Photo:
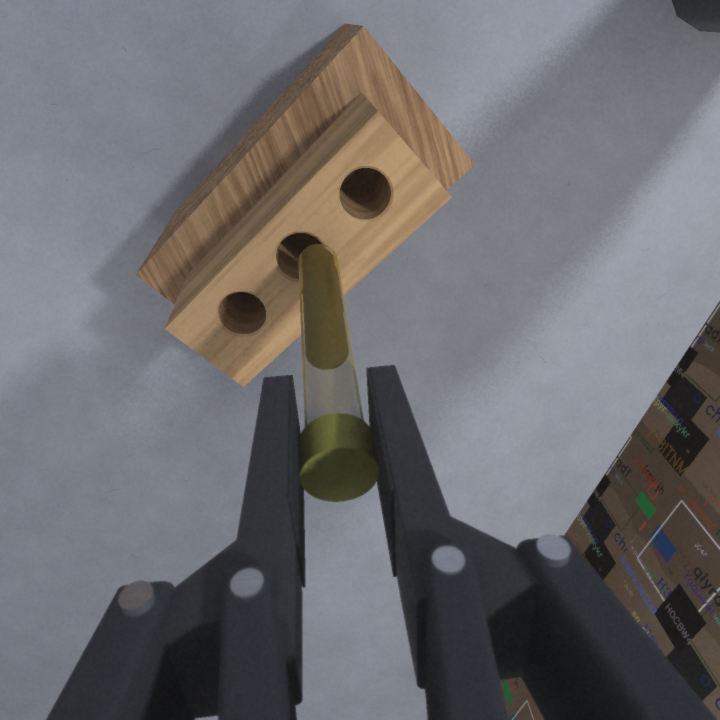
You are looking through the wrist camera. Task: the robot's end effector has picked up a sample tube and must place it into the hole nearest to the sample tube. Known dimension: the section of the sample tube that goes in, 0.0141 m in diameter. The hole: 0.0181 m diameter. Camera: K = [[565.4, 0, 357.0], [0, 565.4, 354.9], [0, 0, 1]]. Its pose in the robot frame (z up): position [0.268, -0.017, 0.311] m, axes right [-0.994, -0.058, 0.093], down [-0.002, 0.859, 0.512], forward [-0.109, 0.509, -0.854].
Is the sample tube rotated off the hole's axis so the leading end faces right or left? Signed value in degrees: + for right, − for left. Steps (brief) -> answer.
Leading end at (318, 260)
50 mm back along its center line: (326, 341)
If it were straight, that would be at (324, 327)
The difference has a component of 1.5 px right
At about 3.56 px/mm, that's 1.5 / 3.56 = 0.4 mm
Its rear end leans asin(0.4 / 50) = 0° that way
Answer: 0
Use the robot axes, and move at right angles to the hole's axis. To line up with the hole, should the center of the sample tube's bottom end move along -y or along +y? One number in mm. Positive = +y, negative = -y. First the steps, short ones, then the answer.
Move right ≈ -6.1 mm, along [-1.00, -0.07, 0.00]
Move to the far side ≈ 0.9 mm, along [-0.07, 1.00, 0.00]
y: -6.1 × -0.07 + 0.9 × 1.0 = 1.3 mm
Answer: 1.3
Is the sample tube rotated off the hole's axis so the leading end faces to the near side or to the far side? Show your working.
Leading end at (318, 260)
50 mm back along its center line: (326, 341)
If it were straight, that would be at (324, 327)
The difference has a component of 15.2 px to the far side
At about 3.12 px/mm, that's 15.2 / 3.12 = 4.9 mm
Its rear end leans asin(4.9 / 50) = 6° that way, so its leading end points to the near side
Answer: Near side
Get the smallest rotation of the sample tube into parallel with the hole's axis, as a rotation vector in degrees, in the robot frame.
[6, 1, 0]
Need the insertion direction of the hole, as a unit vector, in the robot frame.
[0.00, 0.00, -1.00]
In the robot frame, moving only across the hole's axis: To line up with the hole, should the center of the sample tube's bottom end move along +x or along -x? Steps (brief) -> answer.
Move right ≈ -6.1 mm, along [-1.00, -0.07, 0.00]
Move to the far side ≈ 0.9 mm, along [-0.07, 1.00, 0.00]
x: -6.1 × -1.0 + 0.9 × -0.07 = 6.0 mm
Answer: +x
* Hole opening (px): (301, 257)
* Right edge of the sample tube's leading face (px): (335, 260)
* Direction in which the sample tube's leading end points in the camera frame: [-0.10, -0.59, 0.80]
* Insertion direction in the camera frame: [-0.09, -0.51, 0.85]
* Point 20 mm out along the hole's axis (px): (301, 279)
